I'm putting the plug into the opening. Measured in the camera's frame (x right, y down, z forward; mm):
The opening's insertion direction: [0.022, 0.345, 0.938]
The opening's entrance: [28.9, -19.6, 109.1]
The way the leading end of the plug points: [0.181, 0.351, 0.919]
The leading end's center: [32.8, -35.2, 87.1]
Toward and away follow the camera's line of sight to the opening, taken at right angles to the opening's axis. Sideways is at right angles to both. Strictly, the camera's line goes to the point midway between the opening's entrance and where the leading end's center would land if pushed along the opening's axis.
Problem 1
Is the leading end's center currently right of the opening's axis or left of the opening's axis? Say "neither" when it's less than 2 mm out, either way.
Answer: neither

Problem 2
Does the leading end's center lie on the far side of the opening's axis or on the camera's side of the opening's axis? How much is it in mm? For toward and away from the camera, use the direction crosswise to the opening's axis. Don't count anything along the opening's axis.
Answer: Far side, 8.4 mm

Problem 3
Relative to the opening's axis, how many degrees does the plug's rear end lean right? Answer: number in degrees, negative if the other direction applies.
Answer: -9
